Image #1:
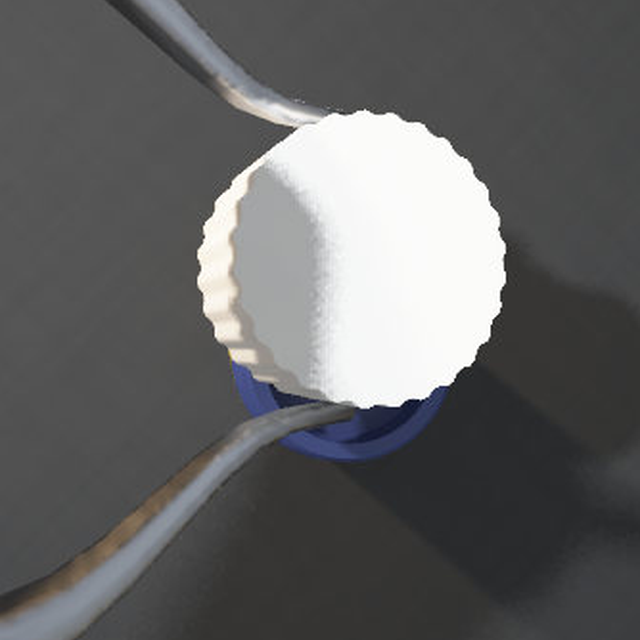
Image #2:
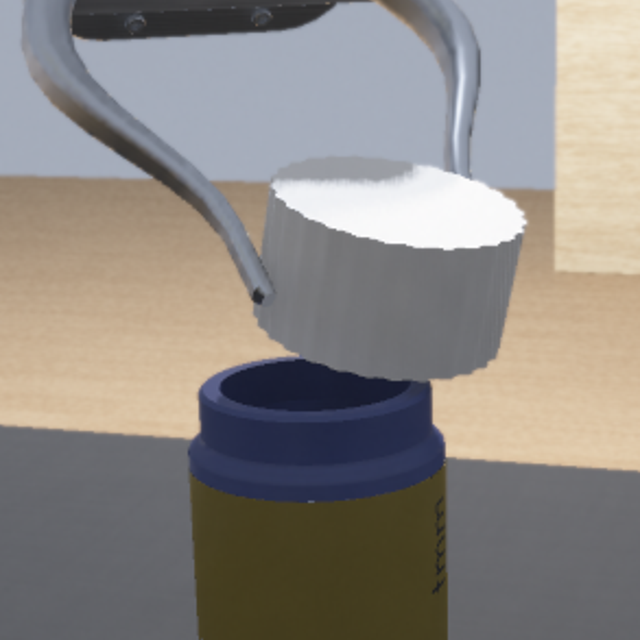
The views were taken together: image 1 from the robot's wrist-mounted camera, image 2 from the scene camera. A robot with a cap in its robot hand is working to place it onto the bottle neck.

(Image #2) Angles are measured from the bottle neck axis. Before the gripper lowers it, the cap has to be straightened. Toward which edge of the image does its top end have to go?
Left

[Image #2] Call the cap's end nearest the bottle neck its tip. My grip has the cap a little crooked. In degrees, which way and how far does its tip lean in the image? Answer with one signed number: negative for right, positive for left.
10°

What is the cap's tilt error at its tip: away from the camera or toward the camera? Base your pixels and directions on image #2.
The tip is off by 10° away from the camera.

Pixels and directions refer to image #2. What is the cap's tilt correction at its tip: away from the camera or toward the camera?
The tip needs 10° toward the camera.

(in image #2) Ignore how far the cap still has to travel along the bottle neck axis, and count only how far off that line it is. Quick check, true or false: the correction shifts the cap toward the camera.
True

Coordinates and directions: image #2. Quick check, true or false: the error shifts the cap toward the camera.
False

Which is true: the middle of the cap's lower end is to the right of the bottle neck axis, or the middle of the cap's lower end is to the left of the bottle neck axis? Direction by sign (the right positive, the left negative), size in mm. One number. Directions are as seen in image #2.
13.1

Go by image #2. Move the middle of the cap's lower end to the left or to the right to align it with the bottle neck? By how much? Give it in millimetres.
13.1 mm left
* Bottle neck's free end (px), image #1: (351, 356)
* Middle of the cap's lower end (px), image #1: (321, 272)
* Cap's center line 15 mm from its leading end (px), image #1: (348, 265)
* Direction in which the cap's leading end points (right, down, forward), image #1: [-0.36, 0.06, 0.93]
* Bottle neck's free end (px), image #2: (315, 383)
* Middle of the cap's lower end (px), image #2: (376, 325)
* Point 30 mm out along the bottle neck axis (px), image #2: (310, 238)
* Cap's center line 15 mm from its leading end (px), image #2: (388, 260)
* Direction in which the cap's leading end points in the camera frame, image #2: [-0.16, 0.89, 0.43]
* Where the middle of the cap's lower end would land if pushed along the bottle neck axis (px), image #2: (377, 361)
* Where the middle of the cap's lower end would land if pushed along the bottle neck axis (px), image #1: (316, 272)

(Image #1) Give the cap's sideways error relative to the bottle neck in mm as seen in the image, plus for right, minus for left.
-8.0 mm

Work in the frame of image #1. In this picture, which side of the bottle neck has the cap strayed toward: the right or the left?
It has strayed toward the left.
